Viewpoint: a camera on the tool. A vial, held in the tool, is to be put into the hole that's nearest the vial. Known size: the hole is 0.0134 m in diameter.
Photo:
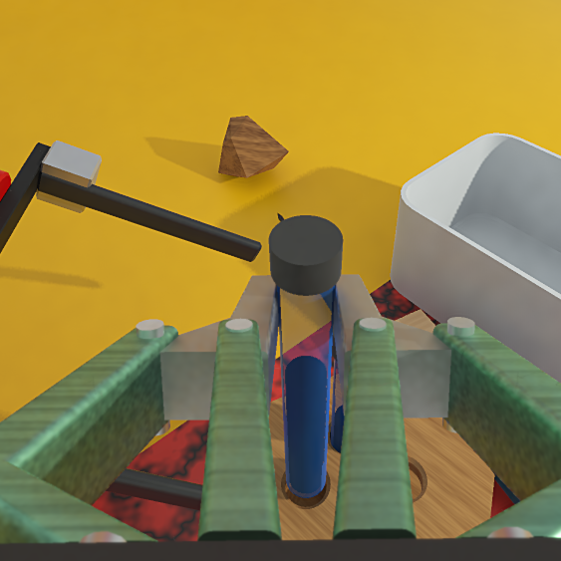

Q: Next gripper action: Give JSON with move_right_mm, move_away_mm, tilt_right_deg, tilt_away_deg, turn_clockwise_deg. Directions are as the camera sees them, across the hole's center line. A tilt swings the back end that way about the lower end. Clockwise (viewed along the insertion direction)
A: {"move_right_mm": 0.0, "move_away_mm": -0.3, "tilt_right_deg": 0, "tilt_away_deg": 0, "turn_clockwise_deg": 0}
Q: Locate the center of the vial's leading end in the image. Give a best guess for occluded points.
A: (305, 479)
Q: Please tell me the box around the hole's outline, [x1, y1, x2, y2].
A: [285, 463, 326, 505]
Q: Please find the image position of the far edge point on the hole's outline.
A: (305, 463)
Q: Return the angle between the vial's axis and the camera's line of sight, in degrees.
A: 25
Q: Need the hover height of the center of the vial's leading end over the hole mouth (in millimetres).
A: 2.3
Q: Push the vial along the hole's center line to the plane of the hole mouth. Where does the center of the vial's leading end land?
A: (305, 482)
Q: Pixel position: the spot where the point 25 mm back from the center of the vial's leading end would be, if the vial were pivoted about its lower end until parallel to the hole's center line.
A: (305, 438)
